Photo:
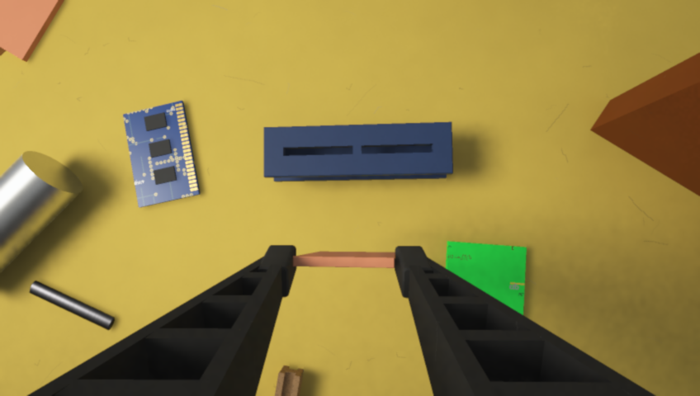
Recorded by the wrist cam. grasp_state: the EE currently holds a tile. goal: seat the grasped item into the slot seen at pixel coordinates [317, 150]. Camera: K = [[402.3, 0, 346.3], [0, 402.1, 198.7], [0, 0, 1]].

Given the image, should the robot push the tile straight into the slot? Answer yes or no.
No. Tilt the tile's tail end 3° right, pivoting on its bottom. Shift the tile 18.0 mm left and 45.0 mm up in the image. Then slide it straight in.
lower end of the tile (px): [357, 255]
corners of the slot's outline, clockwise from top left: [283, 147], [352, 145], [352, 154], [283, 155]
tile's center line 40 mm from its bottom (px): [344, 261]
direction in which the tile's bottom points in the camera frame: [0.12, 0.09, 0.99]

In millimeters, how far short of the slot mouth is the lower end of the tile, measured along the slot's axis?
Hard to tell from nearly end-on: about 0 to 18 mm. A side view would settle it.
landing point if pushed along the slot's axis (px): [358, 253]
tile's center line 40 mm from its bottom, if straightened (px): [350, 265]
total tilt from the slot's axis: 3°
